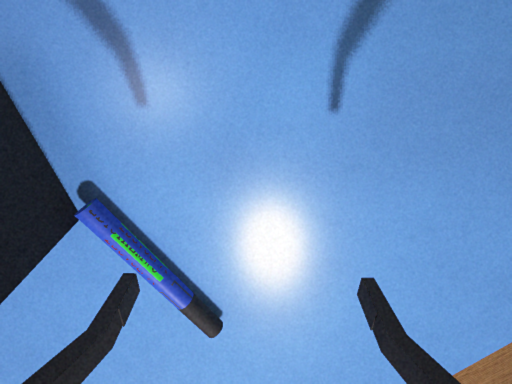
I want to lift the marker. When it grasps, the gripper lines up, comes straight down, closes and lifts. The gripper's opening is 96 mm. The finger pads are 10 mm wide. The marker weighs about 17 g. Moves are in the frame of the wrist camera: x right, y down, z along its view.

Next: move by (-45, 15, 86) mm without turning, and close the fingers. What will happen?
It's held firmly, and lifts cleanly.

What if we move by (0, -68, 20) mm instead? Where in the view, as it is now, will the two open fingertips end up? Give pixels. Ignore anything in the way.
(154, 133) and (345, 138)
